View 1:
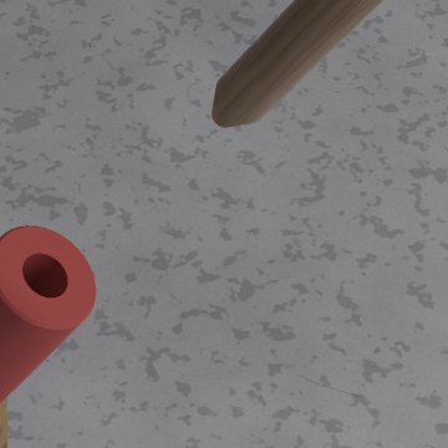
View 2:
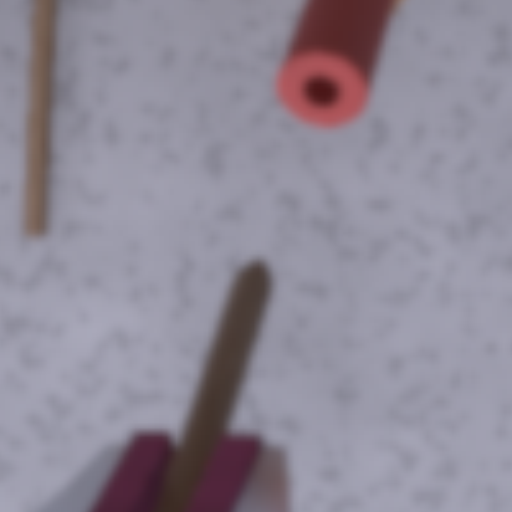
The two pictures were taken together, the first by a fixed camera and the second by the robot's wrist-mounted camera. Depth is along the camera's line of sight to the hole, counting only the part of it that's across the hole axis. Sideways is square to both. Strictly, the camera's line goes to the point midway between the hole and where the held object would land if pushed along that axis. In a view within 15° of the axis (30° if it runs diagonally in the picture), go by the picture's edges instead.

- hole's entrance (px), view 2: (321,91)
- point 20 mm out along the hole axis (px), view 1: (118,195)
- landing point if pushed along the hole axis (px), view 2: (311,100)
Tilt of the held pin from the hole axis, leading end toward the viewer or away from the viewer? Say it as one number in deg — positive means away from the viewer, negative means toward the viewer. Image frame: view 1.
+0.8
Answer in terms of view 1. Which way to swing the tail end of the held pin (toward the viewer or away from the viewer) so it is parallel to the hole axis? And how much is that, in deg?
0.8 degrees away
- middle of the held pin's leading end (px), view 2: (259,264)
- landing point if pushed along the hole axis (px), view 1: (60,289)
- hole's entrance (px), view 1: (45,275)
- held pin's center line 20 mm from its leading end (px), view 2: (226,365)
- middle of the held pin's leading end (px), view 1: (221,117)
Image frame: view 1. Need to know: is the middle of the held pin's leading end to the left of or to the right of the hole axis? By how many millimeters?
2.6 mm right
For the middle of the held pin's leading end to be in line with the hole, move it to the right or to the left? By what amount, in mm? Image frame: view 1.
2.6 mm left
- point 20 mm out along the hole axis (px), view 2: (297,169)
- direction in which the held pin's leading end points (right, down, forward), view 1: [-0.43, 0.37, 0.83]
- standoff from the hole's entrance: 39.6 mm
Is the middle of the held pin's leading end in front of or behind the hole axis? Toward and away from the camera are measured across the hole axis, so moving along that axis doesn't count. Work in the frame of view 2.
behind
